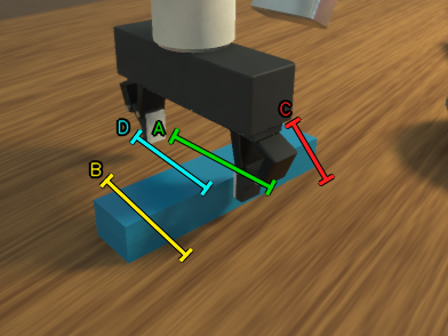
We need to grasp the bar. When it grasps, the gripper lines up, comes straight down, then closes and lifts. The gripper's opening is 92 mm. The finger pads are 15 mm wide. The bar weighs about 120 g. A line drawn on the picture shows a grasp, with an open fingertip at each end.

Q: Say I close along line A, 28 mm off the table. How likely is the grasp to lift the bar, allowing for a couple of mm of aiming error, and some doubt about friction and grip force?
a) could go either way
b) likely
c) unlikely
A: c
